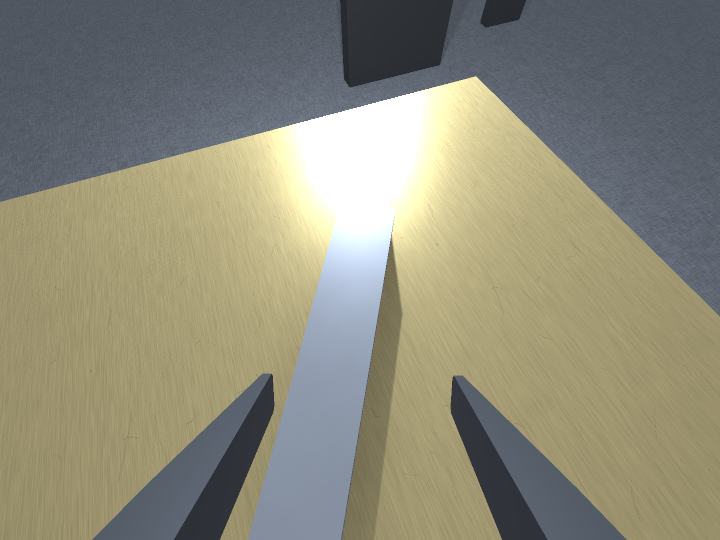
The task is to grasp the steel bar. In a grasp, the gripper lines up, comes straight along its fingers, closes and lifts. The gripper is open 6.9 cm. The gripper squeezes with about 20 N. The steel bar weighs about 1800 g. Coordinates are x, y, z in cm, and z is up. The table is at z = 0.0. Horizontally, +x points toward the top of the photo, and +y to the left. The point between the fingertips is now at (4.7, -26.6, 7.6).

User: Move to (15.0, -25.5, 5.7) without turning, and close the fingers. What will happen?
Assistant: The fingers miss it, and close on air.
